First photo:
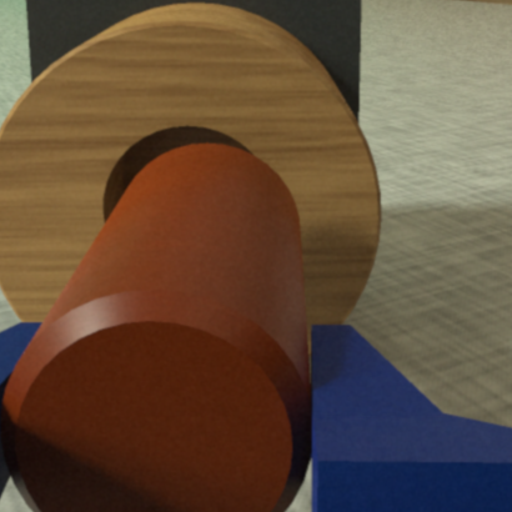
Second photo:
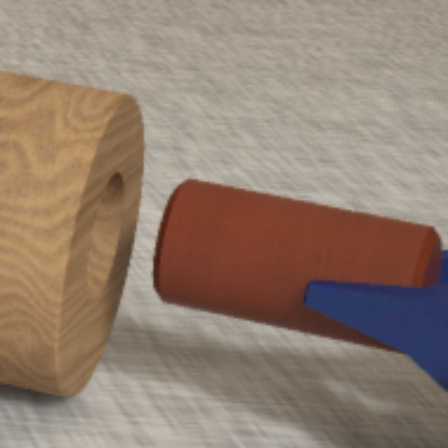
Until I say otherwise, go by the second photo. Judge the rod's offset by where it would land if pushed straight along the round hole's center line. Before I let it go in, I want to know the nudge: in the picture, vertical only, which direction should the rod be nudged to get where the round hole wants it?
Down
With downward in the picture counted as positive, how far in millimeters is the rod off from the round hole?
-2.1 mm
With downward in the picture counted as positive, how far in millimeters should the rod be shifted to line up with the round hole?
+2.1 mm
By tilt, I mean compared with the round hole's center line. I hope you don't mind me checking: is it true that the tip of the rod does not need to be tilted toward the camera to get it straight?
No
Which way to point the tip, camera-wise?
Toward the camera.
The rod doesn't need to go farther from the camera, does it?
No, it doesn't.
